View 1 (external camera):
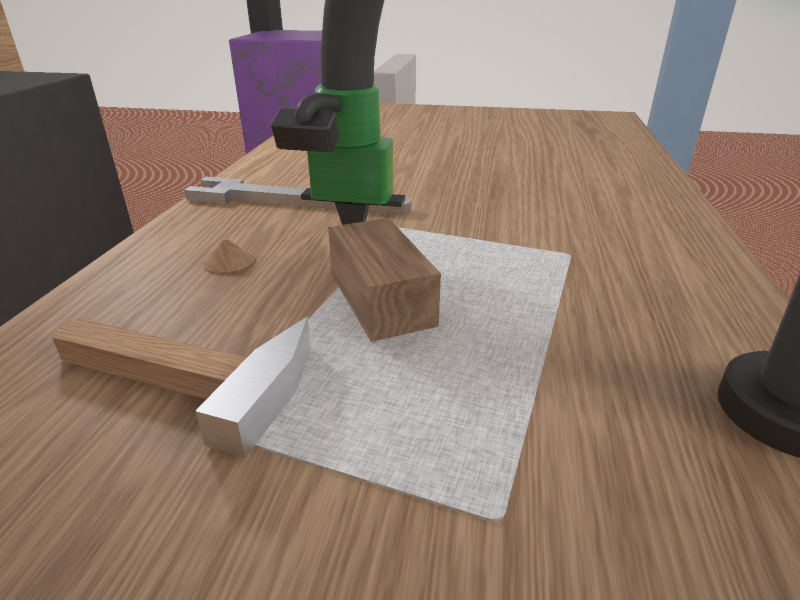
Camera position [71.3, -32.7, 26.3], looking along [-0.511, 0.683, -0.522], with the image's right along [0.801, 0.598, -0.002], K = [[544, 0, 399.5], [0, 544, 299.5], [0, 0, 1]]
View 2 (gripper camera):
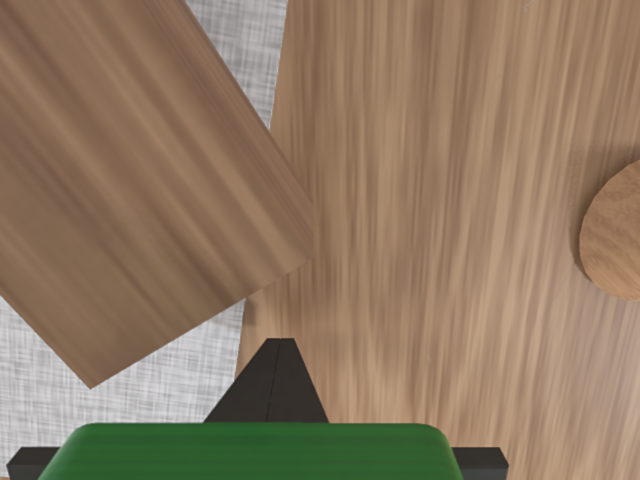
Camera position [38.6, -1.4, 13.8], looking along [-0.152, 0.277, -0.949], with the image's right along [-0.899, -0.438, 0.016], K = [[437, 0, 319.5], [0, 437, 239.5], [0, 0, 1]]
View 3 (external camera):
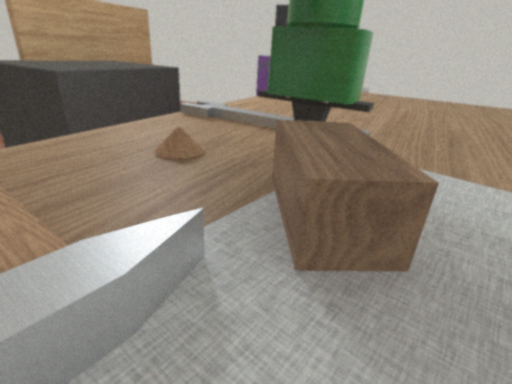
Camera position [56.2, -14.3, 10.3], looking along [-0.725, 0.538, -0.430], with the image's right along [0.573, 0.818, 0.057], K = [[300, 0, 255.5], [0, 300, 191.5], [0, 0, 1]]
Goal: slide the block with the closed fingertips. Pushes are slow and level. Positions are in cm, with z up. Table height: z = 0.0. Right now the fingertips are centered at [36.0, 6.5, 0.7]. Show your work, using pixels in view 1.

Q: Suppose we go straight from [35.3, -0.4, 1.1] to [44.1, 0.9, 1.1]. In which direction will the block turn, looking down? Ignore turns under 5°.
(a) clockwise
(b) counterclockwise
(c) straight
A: Center of mass: [380, 274]
Path: [303, 267] to [382, 288]
The line of the push goes through the center of mass.
The fingertip meets that side 50° from head-on, so it slides along it, and the force ends up left of the center of mass.
That turns it clockwise.
Answer: a
